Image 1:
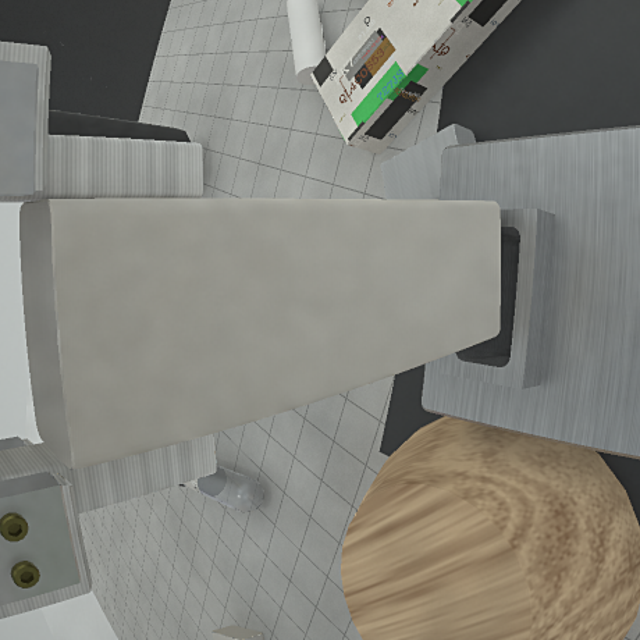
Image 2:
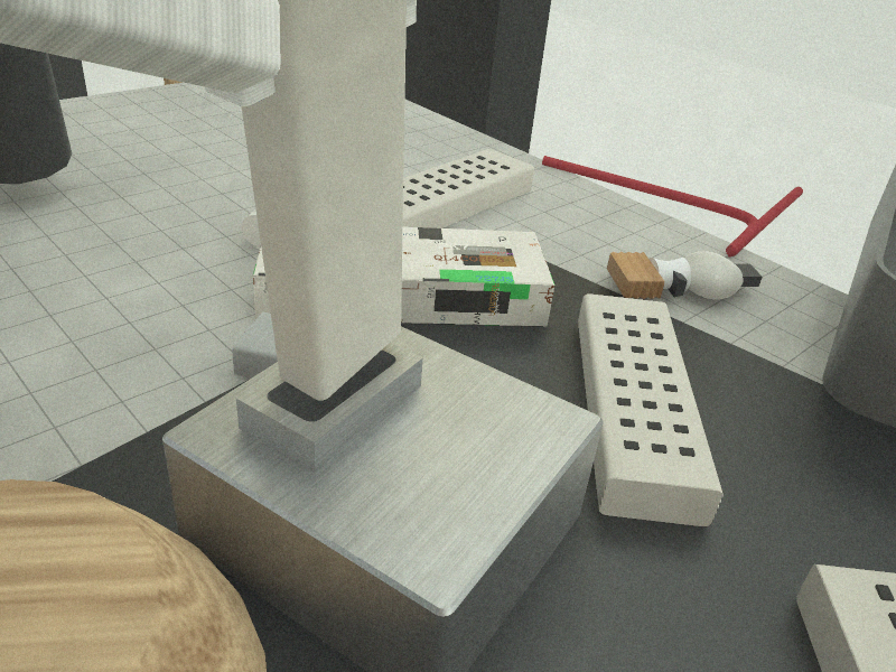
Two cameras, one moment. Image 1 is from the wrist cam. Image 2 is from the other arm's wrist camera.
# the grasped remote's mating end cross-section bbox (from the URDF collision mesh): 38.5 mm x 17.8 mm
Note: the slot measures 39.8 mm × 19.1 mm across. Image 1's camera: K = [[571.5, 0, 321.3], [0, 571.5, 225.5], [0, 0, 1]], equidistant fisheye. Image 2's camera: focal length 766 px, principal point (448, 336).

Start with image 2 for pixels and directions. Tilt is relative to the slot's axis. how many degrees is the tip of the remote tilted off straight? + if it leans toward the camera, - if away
-9°
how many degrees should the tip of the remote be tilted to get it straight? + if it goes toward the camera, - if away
+9°
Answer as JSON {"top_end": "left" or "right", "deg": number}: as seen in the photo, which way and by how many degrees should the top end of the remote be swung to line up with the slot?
{"top_end": "right", "deg": 3}
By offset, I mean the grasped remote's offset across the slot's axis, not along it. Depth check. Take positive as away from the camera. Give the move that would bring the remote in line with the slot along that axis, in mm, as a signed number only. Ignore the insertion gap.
-8
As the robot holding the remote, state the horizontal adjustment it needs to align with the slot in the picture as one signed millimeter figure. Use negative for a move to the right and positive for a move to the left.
+2 mm
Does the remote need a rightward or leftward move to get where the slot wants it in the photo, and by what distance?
Leftward, 2 mm
